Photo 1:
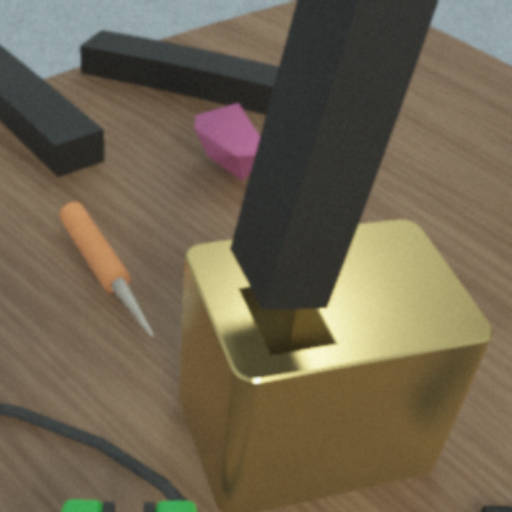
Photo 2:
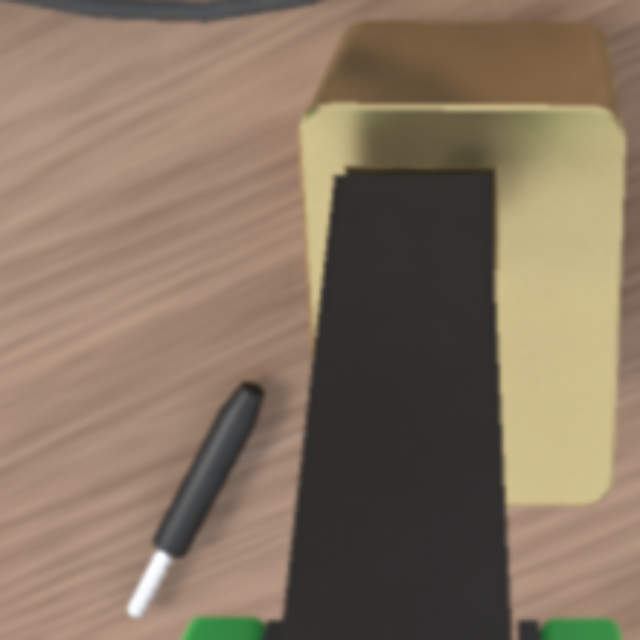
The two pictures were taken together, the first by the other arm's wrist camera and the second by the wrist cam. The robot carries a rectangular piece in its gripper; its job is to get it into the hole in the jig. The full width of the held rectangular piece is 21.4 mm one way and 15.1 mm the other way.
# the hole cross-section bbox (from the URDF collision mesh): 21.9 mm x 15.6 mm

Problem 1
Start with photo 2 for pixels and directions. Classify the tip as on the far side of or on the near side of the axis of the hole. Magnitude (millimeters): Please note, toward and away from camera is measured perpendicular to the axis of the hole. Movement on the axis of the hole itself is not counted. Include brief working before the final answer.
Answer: Photo 2: tip at (414, 223), hole at (421, 220)
Photo 1: tip at (277, 277), hole at (287, 315)
Let g be the gap along the axis, d the offset away from photo 2's camera, and s the offset to the right in photo 2
s ≈ -1.0 mm
In photo 2 it looks 0.6 mm out along the axis: 0.34 g + 0.94 d + 0.01 s = 0.6
In photo 1 it looks 7.6 mm out along the axis: 0.73 g + 0.17 d + 0.66 s = 7.6
Solving: g = 12.2 mm, d = -3.8 mm
=> near side, 3.8 mm

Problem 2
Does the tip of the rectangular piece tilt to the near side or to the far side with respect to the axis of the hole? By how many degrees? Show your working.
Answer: If it were straight, the rectangular piece would be seen about 20° from end-on
It's seen about 29° from end-on
Its rear end leans 29 - 20 = 9° to the far side, so its tip points to the near side
=> near side, 9°

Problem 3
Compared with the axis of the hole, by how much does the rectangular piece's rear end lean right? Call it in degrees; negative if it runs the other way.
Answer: 5
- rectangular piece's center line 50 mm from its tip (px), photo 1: (344, 65)
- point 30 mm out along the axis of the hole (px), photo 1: (304, 209)
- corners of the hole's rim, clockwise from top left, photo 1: (239, 288), (301, 279), (336, 343), (270, 354)
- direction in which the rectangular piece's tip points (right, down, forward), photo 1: [-0.19, 0.68, 0.70]
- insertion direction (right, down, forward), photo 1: [-0.04, 0.63, 0.78]
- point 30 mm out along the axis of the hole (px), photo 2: (407, 297)
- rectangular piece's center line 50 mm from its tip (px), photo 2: (407, 437)
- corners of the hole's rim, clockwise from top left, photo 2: (344, 168), (495, 169), (496, 270), (349, 269)
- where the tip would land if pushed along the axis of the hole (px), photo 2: (419, 195)
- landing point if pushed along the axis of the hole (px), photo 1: (271, 318)
